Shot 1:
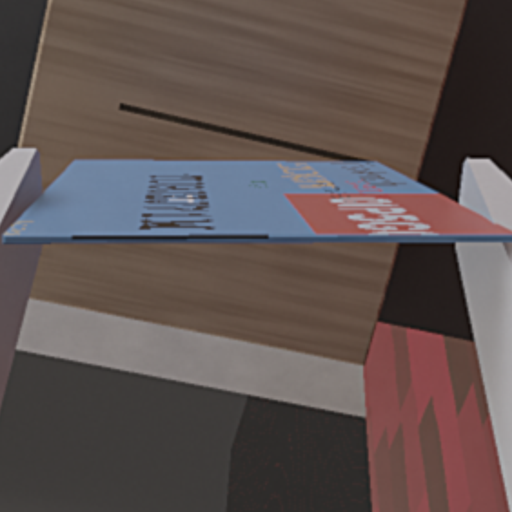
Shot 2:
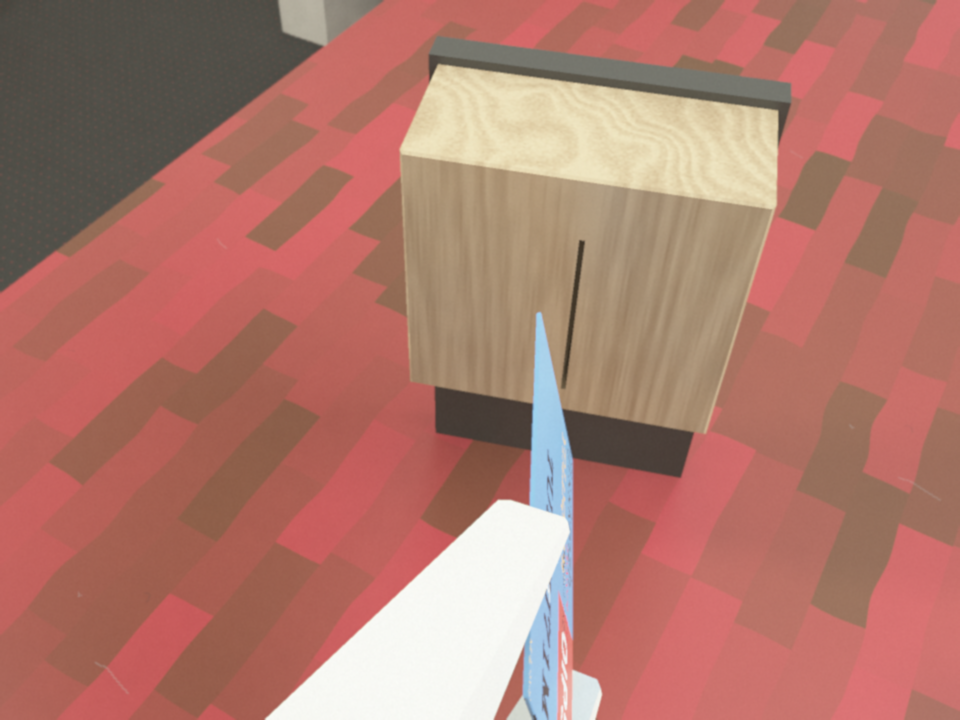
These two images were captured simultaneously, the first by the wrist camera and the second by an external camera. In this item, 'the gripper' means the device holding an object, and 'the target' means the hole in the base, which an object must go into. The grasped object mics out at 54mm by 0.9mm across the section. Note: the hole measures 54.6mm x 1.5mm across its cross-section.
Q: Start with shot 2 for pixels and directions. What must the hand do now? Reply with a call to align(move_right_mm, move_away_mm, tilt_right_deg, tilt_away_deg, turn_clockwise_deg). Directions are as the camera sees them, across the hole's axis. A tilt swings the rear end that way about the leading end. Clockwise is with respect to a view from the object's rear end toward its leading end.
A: align(0.1, 5.1, -8, 0, 12)
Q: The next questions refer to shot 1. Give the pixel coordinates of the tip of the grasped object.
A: [228, 163]
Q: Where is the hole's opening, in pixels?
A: [251, 136]
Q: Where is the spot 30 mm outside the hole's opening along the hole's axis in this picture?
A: [256, 171]
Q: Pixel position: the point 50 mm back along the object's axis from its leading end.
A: [246, 197]
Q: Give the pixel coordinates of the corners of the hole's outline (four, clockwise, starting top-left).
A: [124, 103], [374, 161], [373, 168], [122, 110]
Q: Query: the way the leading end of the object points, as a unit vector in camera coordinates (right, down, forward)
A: [-0.14, -0.08, 0.99]
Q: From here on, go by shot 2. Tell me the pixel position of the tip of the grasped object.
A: [556, 392]
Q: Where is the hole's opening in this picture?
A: [571, 320]
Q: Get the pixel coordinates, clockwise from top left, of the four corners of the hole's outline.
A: [578, 242], [584, 243], [565, 387], [560, 386]
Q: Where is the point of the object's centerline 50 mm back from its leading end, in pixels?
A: [553, 581]
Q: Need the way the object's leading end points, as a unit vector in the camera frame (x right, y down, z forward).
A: [0.06, -0.74, 0.67]
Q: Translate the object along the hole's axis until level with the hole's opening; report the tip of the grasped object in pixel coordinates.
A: [574, 306]
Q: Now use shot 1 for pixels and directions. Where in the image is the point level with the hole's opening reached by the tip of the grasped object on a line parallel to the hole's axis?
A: [227, 130]
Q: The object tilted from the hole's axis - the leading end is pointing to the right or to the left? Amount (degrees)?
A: Left, 2.2°
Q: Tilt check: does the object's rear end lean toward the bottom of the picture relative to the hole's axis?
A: No
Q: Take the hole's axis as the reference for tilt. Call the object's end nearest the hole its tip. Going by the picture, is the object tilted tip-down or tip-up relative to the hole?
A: tip-down
